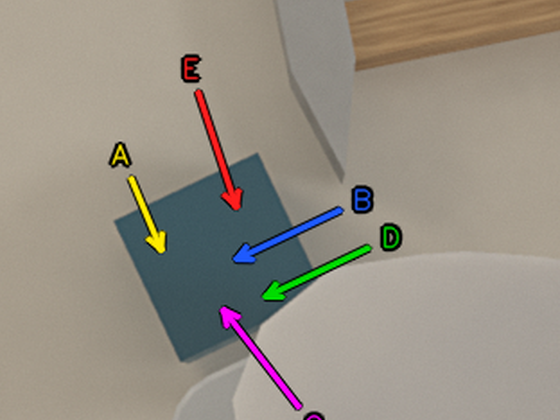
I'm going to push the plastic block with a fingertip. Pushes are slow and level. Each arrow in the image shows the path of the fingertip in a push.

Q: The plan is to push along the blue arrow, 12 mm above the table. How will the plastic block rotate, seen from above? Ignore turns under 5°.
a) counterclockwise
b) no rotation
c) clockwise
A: b
